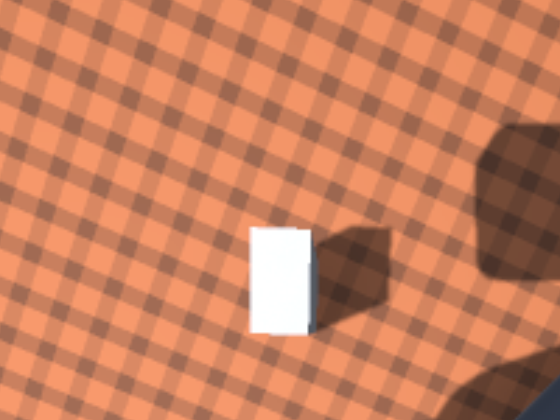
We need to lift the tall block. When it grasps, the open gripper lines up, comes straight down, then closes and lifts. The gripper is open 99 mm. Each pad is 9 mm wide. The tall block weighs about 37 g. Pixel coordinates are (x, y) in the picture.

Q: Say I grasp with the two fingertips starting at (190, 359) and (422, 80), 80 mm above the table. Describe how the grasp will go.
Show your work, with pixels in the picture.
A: Way in: clear.
The fingers overlap it by 29 mm from their tips.
They only catch its edge, so the first finger pushes it aside.
Answer: A finger catches its edge, and pushes it aside.
